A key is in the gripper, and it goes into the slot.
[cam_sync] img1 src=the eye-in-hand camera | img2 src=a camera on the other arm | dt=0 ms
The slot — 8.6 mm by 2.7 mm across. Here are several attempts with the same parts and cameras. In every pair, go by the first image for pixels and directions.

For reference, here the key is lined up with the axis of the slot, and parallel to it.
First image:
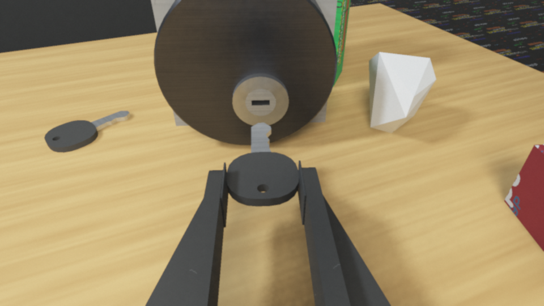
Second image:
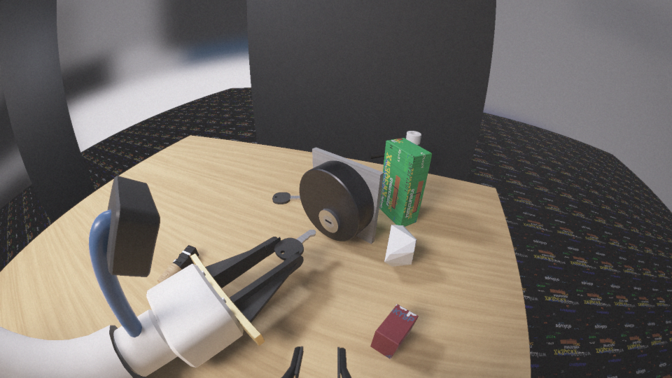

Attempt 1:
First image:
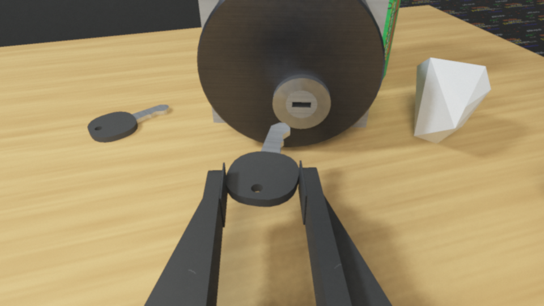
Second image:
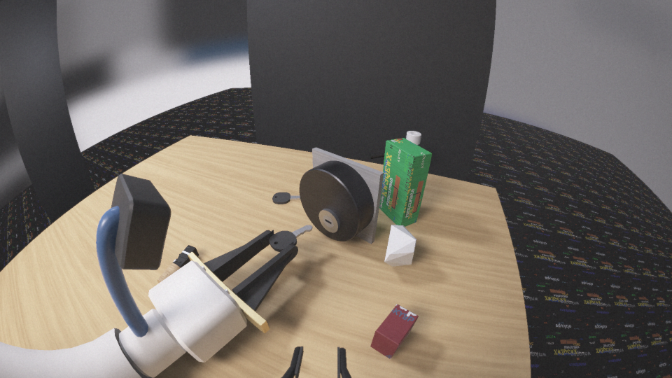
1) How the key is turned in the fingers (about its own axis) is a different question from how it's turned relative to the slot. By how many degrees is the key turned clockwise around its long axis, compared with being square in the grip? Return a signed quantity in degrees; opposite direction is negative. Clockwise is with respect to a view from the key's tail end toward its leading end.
-2
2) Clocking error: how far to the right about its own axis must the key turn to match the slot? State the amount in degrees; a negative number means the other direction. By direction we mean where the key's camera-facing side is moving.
2
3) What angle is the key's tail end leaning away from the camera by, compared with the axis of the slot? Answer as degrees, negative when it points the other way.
1
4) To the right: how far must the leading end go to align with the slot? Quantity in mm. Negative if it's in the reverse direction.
7.9
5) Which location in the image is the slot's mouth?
(301, 104)
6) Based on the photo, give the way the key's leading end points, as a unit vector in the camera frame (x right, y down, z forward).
[0.23, -0.60, 0.76]

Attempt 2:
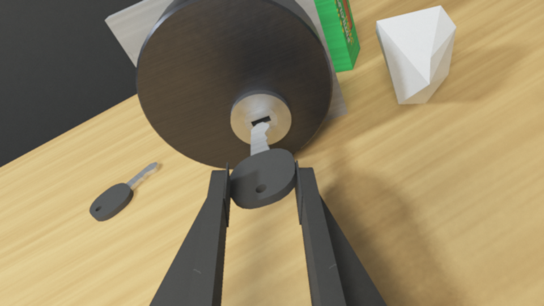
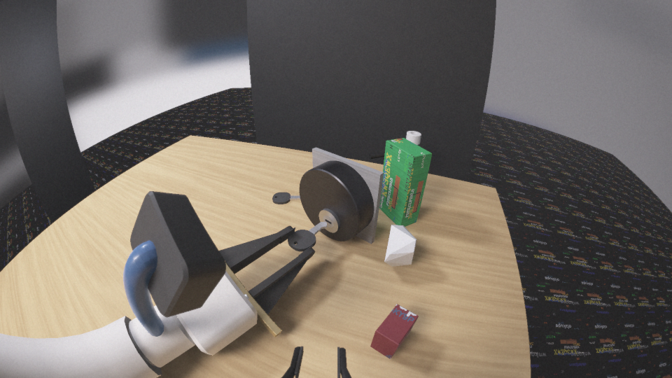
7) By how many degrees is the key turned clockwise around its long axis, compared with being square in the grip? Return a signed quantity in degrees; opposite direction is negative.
-21
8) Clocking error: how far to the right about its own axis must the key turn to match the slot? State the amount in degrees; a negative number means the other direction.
0
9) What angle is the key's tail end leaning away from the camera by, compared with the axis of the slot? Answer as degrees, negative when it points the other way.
0
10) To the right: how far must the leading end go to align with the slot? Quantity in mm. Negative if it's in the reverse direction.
0.0
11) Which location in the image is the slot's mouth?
(261, 121)
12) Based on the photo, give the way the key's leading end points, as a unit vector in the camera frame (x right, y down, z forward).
[-0.04, -0.60, 0.80]
